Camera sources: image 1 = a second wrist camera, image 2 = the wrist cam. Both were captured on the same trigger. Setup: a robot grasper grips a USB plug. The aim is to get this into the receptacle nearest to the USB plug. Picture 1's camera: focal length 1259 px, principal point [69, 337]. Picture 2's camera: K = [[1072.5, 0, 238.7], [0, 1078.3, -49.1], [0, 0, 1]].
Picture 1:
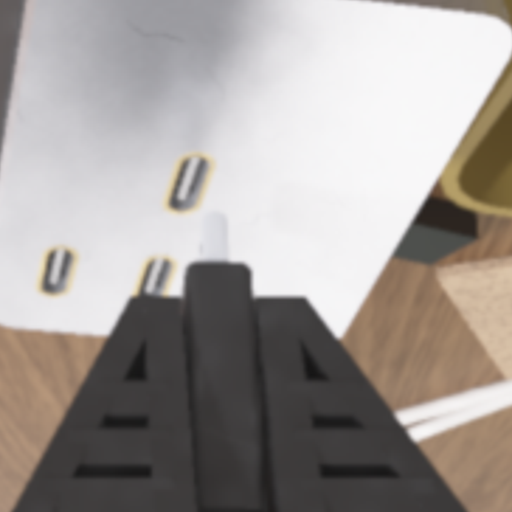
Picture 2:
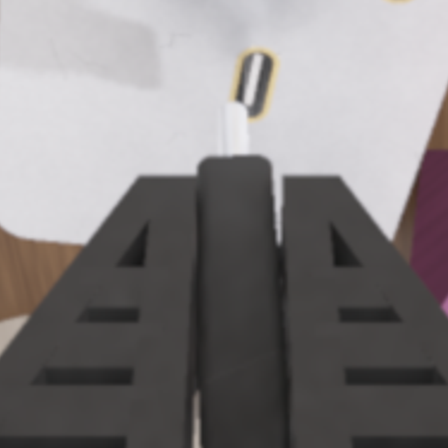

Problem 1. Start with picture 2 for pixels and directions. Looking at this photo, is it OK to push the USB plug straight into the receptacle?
Not yet. Tilt the USB plug's rear end 2° toward the camera, pivoting on its tip. Roll it 9° clockwise, as seen from its rear end. Shift the USB plug 0.20 cm right. Then slide it straight in.

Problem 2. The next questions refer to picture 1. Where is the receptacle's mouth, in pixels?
[188, 184]

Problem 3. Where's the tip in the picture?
[211, 236]

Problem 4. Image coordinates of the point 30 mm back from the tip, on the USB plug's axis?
[223, 502]

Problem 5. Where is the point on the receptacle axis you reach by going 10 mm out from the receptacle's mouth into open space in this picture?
[193, 262]

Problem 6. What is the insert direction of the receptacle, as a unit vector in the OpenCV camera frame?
[0.00, -0.83, 0.55]

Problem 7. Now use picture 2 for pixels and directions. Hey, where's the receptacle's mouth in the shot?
[253, 85]

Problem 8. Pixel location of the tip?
[232, 131]

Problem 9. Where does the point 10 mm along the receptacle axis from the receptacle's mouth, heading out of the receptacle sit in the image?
[254, 162]

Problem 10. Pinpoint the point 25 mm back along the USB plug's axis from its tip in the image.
[241, 384]

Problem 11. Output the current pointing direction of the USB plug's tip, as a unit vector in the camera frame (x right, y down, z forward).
[-0.03, -0.61, 0.79]

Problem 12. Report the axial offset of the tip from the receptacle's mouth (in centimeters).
0.65 cm

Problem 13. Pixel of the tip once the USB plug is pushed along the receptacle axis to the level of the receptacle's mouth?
[232, 83]

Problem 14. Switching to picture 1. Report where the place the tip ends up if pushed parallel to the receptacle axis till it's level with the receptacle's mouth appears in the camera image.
[207, 186]
